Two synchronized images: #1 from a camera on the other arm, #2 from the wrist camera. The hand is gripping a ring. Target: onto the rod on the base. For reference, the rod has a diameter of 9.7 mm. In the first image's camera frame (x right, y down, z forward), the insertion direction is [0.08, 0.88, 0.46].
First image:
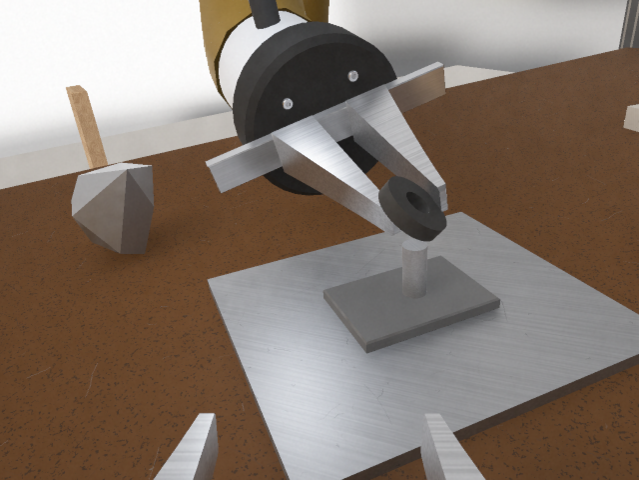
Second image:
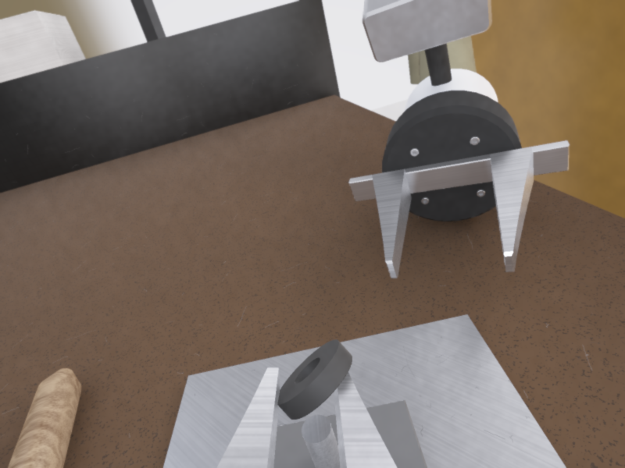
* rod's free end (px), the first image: [414, 244]
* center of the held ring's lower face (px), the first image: [406, 214]
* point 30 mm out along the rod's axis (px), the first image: [415, 171]
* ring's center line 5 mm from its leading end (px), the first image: [415, 204]
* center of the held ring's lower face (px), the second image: [321, 385]
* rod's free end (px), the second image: [316, 428]
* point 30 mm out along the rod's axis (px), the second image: [292, 364]
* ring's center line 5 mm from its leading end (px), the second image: [310, 373]
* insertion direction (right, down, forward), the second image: [0.24, 0.85, 0.48]
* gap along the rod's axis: 15.5 mm
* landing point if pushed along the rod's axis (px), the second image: [331, 416]
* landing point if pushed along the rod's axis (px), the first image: [406, 251]
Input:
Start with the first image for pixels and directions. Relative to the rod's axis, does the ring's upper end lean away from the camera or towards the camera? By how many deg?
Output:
7° towards
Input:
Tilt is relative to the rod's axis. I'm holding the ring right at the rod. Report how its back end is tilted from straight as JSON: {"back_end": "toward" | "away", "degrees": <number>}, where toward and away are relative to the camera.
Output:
{"back_end": "toward", "degrees": 7}
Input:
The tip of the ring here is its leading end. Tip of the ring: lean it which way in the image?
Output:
Right
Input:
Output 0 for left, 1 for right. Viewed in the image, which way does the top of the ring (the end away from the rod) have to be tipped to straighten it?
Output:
0
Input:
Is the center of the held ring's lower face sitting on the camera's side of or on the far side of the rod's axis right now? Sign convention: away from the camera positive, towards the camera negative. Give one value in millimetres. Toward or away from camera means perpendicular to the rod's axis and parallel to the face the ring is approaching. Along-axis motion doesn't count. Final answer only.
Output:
-5.4
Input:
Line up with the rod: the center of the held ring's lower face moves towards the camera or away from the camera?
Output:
away
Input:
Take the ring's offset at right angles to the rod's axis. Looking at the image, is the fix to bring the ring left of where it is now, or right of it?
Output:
The fix is to bring it right.
